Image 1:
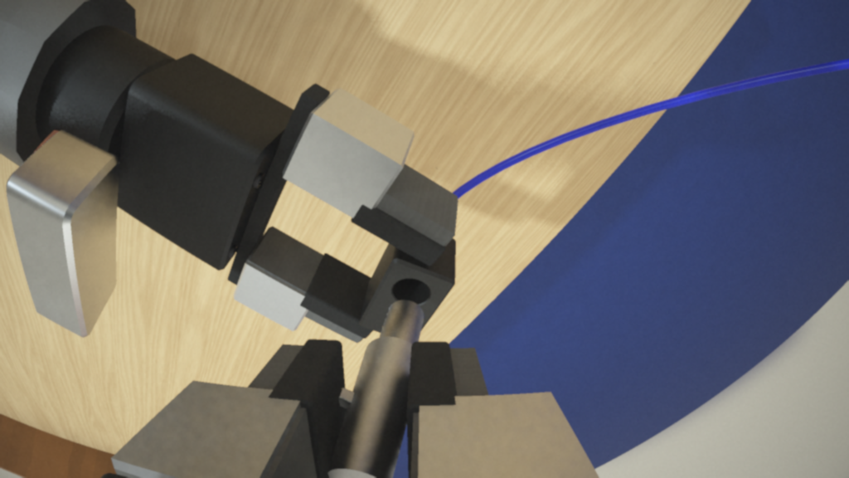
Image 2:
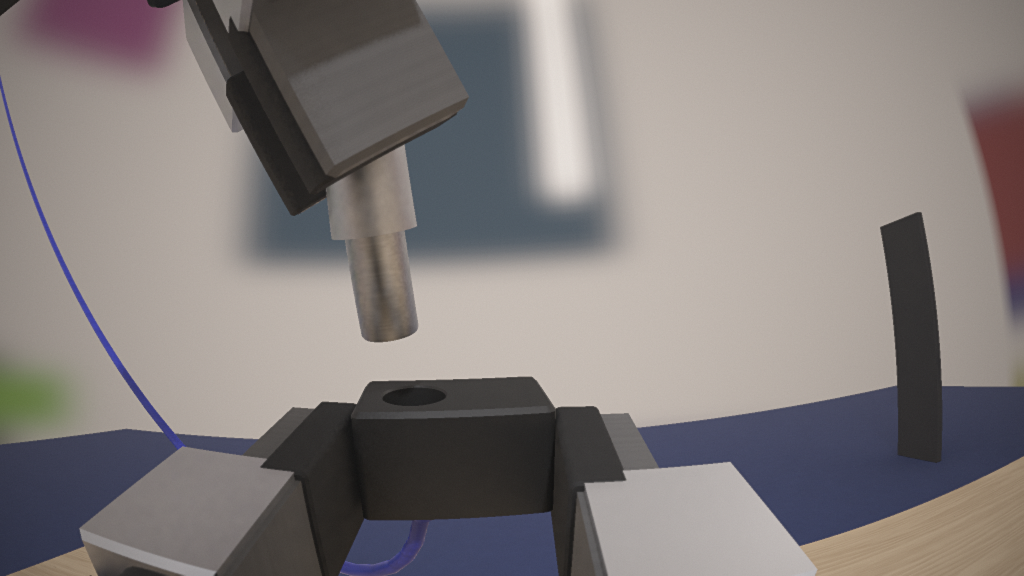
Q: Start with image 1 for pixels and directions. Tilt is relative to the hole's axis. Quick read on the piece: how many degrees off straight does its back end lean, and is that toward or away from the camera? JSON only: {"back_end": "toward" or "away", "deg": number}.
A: {"back_end": "toward", "deg": 8.5}

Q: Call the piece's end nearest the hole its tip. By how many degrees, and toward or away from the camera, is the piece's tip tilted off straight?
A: 8.5 degrees, away from the camera.

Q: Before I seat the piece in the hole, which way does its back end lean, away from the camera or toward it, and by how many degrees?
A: Toward the camera, by 8.5 degrees.

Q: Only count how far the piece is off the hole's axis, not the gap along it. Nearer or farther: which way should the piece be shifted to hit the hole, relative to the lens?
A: Farther

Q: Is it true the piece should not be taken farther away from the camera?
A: No

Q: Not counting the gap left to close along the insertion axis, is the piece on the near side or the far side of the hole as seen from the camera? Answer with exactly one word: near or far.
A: near

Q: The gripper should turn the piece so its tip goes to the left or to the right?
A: So the tip goes to the left.
